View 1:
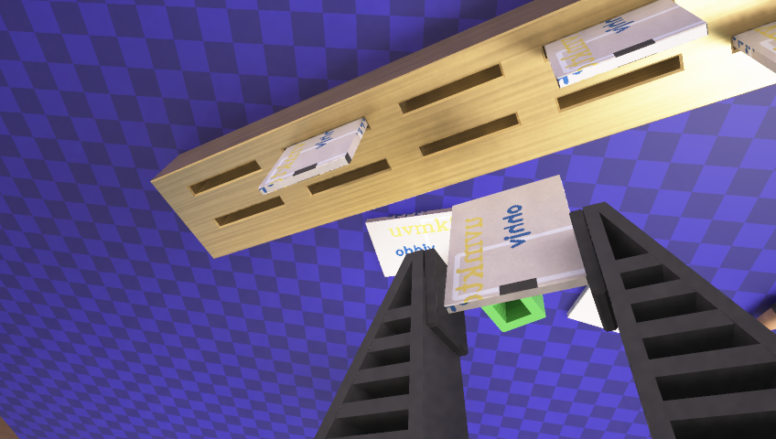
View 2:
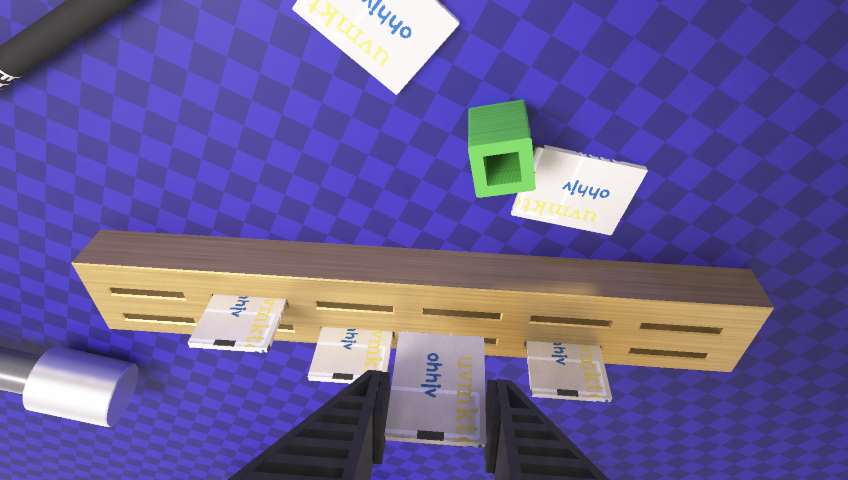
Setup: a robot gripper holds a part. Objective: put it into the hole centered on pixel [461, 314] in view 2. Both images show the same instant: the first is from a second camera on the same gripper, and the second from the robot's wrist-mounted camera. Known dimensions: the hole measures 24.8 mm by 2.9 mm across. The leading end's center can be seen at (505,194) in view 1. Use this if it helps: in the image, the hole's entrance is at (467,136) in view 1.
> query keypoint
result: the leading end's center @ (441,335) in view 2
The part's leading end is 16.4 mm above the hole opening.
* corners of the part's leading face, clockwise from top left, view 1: (452,205), (559,174), (561,182), (455,212)
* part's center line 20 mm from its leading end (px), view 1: (509,251)
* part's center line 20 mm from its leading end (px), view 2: (437,397)
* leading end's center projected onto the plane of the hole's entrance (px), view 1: (502,159)
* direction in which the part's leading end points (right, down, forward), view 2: [0.07, -0.64, 0.76]
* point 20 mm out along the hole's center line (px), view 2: (460,366)
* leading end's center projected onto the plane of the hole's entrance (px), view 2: (443,294)
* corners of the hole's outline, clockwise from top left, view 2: (422,309), (501,314), (499,320), (422,315)
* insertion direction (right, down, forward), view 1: [0.16, -0.58, 0.80]

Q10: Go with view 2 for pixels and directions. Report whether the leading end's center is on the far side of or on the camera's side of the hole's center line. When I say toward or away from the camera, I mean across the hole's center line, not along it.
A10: camera's side
